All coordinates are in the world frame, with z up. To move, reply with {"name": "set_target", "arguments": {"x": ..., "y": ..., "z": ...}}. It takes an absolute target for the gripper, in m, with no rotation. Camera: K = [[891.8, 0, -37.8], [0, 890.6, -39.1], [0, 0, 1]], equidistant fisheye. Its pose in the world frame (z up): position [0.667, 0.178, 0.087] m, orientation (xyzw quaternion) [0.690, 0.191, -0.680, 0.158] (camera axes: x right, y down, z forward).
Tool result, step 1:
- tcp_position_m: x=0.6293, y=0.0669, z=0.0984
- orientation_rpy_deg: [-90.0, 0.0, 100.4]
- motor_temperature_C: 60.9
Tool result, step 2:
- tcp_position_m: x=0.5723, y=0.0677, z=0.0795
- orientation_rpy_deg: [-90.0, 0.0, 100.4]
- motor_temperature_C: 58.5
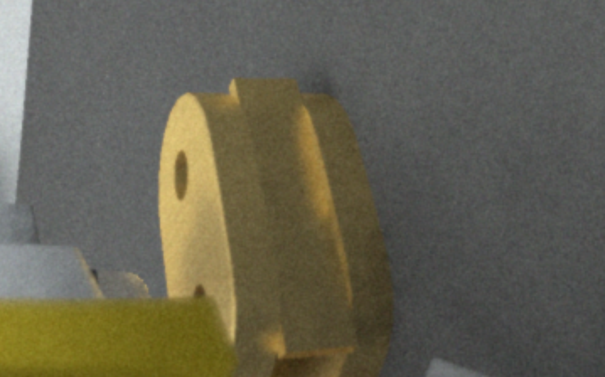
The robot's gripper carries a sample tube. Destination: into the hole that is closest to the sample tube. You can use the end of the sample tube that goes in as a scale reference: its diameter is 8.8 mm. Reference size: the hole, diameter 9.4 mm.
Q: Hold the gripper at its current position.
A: {"name": "set_target", "arguments": {"x": 0.5723, "y": 0.0677, "z": 0.0795}}

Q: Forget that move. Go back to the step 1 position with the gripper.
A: {"name": "set_target", "arguments": {"x": 0.6293, "y": 0.0669, "z": 0.0984}}
